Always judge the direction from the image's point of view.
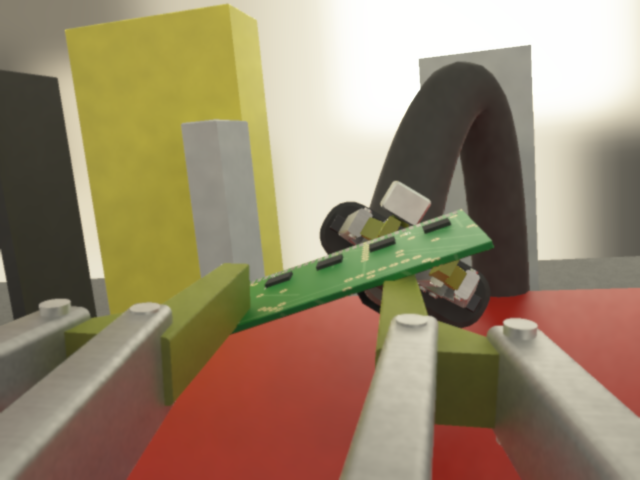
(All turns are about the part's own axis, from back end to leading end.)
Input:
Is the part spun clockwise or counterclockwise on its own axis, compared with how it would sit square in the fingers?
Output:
counterclockwise
